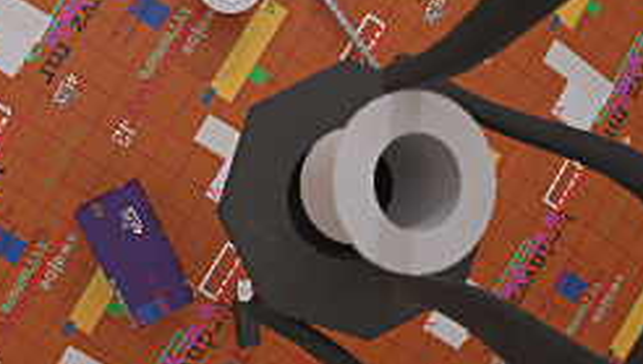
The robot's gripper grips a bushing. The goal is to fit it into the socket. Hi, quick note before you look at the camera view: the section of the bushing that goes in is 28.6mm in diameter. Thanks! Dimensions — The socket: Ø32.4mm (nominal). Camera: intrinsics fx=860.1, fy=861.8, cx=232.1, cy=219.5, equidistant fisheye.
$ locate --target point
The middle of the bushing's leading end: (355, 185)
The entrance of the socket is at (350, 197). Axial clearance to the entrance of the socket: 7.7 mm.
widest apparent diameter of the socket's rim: 127 px
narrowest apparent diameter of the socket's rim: 125 px
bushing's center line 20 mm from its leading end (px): (390, 183)
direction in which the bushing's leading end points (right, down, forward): [-0.26, -0.02, 0.97]
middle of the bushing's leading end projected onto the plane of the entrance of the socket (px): (351, 185)
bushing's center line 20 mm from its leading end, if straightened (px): (366, 186)

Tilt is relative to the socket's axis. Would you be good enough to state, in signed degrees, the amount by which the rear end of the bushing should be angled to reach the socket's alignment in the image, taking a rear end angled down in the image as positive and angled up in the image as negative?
+1.8°

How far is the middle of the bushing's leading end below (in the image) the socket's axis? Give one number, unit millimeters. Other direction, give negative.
-3

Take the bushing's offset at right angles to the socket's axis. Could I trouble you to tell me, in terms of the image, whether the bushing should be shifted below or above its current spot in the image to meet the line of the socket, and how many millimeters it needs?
Below, 3 mm

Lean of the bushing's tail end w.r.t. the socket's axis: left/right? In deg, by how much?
16.1° right

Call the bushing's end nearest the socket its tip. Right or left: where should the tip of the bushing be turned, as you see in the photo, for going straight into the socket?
right
